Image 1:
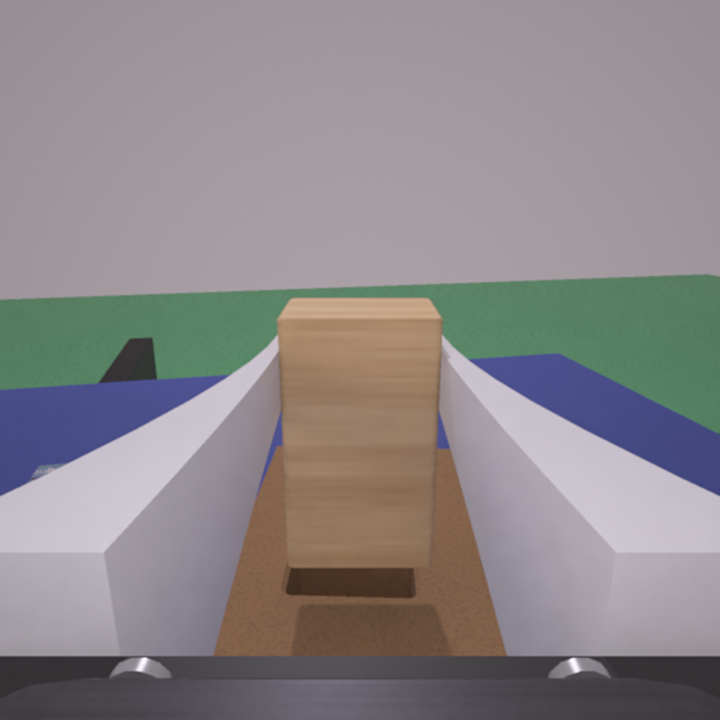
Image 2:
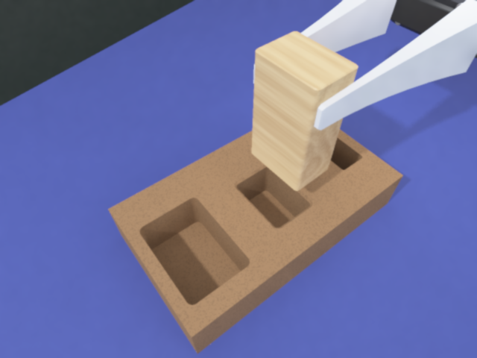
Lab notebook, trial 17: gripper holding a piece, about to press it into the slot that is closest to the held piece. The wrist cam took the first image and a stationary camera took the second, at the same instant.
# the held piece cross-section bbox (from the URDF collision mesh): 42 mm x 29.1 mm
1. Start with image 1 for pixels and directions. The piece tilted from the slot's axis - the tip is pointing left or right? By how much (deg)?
0°

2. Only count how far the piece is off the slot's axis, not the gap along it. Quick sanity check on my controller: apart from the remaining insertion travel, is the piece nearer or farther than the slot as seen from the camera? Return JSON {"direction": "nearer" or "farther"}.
{"direction": "nearer"}

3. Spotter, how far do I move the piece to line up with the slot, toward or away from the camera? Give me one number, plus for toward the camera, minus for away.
-15 mm

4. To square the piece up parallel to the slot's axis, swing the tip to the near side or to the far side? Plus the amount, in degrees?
0°

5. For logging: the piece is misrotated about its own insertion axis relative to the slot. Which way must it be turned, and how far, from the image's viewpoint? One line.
clockwise 2 degrees

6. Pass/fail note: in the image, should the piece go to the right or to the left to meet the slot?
To the left

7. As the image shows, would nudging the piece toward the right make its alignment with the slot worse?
Yes
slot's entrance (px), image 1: [352, 563]
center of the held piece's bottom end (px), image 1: [359, 538]
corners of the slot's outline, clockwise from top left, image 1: [297, 536], [411, 539], [416, 595], [284, 591]
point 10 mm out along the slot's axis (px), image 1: [352, 538]
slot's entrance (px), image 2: [272, 193]
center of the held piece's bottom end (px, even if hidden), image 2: [288, 160]
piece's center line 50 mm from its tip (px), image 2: [299, 97]
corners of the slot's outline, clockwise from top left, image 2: [234, 184], [268, 164], [312, 203], [277, 228]
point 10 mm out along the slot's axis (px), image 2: [273, 184]
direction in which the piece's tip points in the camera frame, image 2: [0.00, 0.63, 0.78]
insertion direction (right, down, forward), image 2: [0.00, 0.63, 0.78]
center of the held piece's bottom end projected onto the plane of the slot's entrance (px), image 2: [285, 180]
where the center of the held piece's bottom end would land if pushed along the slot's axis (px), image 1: [359, 592]
